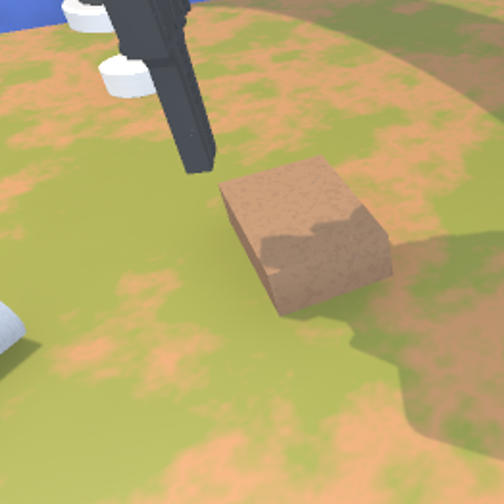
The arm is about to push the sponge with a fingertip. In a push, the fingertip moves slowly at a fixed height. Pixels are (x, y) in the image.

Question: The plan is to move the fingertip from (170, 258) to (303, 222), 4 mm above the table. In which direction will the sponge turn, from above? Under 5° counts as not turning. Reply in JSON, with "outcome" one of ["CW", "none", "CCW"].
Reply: {"outcome": "CW"}
